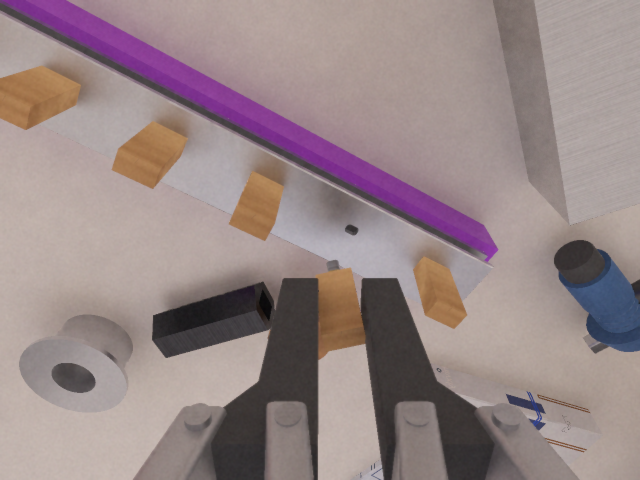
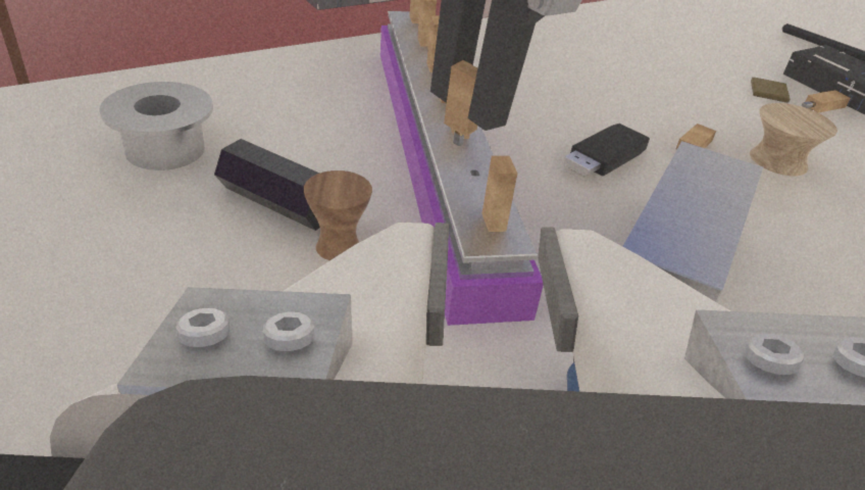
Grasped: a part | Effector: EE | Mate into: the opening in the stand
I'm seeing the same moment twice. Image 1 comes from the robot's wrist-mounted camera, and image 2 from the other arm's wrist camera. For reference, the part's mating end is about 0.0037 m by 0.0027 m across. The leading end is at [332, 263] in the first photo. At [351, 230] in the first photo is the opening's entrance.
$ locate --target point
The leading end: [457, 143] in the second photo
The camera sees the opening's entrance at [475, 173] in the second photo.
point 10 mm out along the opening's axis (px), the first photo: [352, 246]
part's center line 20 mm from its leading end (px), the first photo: [339, 310]
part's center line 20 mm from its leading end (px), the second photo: [465, 95]
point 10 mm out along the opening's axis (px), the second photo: [478, 149]
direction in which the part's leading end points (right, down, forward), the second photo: [-0.10, 0.70, 0.71]
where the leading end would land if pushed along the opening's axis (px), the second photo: [454, 169]
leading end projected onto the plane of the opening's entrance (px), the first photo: [332, 243]
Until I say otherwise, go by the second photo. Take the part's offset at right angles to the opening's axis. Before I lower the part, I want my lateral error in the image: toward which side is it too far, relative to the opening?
The left.
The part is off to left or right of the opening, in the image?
Left
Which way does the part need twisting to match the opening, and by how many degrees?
Clockwise, 41°
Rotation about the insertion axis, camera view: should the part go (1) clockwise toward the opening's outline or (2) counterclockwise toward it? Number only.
1
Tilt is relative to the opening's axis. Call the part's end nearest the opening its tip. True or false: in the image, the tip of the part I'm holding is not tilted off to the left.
False
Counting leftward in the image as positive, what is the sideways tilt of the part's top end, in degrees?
-2°
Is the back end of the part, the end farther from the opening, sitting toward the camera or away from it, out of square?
Toward the camera
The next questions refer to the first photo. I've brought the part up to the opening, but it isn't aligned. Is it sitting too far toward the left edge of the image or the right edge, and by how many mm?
The left edge, 6 mm
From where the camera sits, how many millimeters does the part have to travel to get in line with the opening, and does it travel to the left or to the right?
6 mm, to the right
